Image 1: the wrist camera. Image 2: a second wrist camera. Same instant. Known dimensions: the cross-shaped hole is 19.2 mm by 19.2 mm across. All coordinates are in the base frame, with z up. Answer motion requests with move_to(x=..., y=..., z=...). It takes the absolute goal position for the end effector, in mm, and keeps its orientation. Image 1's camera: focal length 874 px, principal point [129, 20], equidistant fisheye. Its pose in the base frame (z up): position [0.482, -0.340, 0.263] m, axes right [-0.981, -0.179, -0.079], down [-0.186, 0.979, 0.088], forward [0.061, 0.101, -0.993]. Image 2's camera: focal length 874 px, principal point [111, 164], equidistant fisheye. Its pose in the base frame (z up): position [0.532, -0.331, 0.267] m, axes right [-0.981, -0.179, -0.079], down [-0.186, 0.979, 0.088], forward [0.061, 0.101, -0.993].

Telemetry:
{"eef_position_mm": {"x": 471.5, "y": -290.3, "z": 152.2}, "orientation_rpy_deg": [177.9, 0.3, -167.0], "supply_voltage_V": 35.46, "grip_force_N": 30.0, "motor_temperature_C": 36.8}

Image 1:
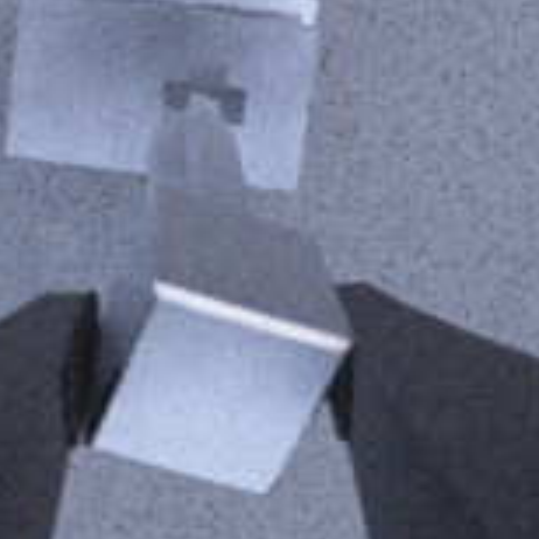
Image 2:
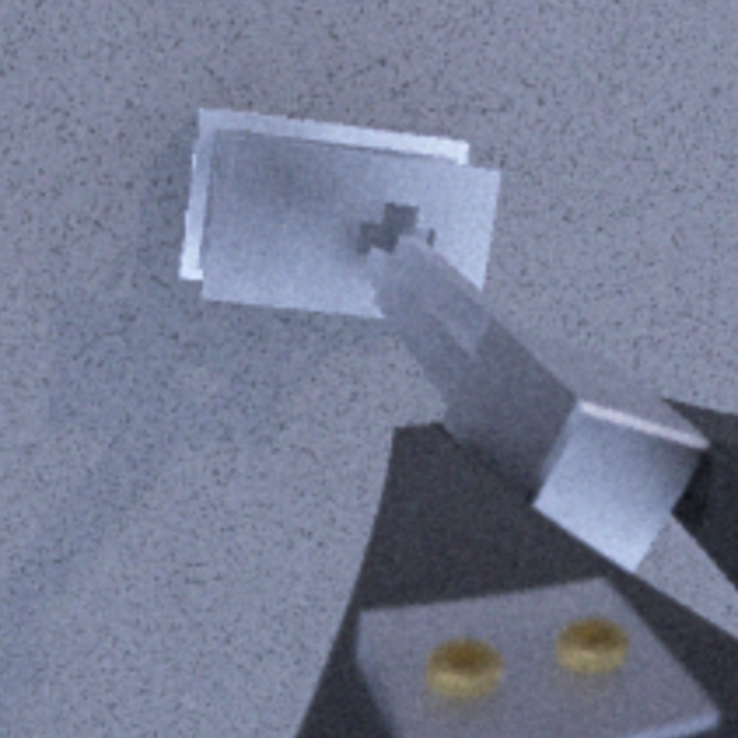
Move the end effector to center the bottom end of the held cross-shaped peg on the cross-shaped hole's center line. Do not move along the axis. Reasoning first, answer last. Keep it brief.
Now at {"x": 471.5, "y": -290.3, "z": 152.2}
Move by {"x": -2.0, "y": -4.1, "z": 0.0}
x: 471.5 - 2.0 = 469.5
y: -290.3 - 4.1 = -294.4
z: 152.2 + 0.0 = 152.2
Answer: move_to(x=469.5, y=-294.4, z=152.2)

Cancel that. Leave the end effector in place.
move_to(x=471.5, y=-290.3, z=152.2)
